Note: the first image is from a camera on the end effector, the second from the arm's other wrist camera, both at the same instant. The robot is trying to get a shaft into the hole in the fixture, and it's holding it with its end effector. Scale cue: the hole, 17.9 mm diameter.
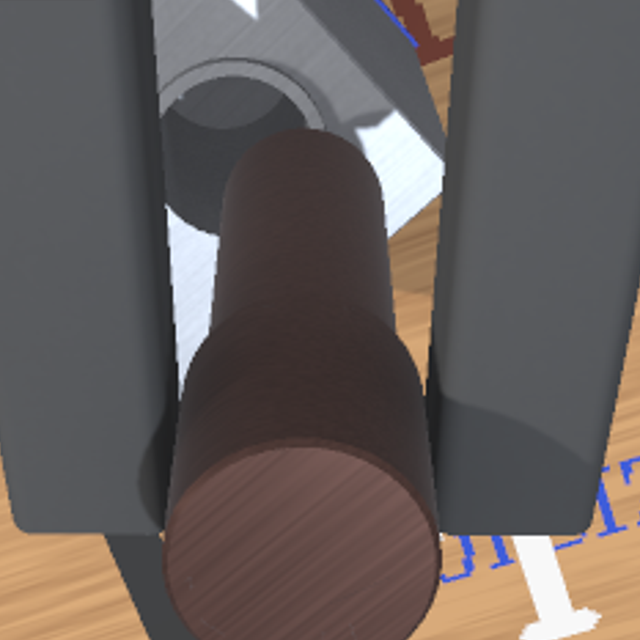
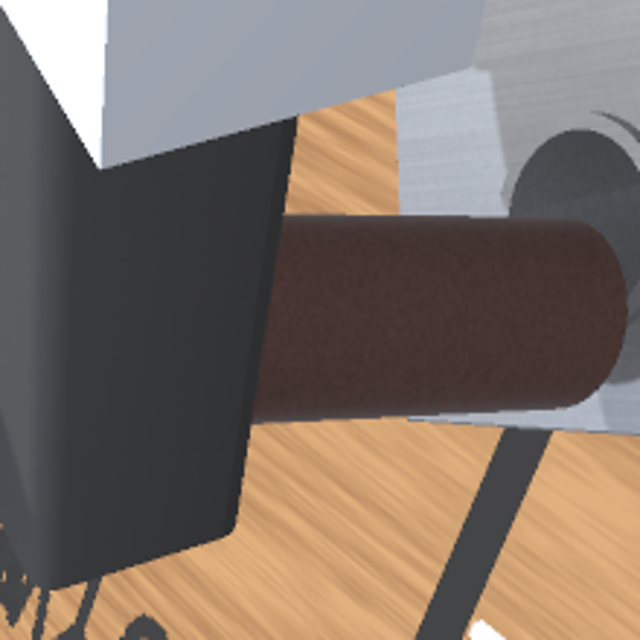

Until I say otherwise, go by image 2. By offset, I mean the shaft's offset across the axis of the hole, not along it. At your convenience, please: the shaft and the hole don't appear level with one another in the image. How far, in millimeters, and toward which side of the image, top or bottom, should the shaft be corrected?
Toward the top, 8 mm
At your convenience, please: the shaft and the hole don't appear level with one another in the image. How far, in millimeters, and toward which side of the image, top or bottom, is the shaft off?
Toward the bottom, 8 mm
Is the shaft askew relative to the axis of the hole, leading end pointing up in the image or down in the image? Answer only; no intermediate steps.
Down
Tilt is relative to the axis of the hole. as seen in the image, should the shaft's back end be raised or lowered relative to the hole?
it should be lowered.
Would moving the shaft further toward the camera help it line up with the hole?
No
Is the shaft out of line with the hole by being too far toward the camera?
Yes
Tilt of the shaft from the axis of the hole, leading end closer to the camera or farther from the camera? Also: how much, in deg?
1° closer
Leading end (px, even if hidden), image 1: (303, 202)
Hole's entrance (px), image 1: (233, 158)
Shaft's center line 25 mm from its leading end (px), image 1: (303, 292)
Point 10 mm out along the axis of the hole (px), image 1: (236, 194)
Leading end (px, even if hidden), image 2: (572, 313)
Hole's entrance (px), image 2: (576, 227)
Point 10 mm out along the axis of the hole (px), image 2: (496, 235)
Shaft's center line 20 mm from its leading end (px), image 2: (401, 317)
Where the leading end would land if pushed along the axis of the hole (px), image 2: (602, 310)
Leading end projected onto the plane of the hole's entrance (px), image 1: (301, 189)
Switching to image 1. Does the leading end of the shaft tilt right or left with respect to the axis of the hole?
Right
